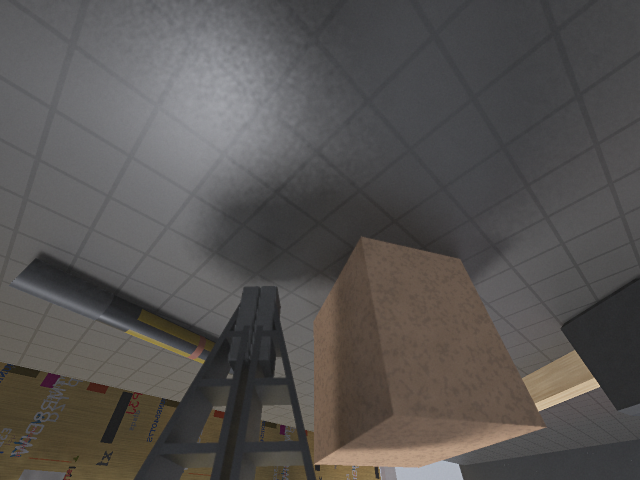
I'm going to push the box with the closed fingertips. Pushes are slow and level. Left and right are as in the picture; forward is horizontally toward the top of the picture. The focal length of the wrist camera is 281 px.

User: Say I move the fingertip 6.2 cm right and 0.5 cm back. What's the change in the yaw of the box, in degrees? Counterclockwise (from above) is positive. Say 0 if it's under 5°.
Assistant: -20

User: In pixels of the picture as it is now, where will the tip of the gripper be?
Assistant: (380, 301)
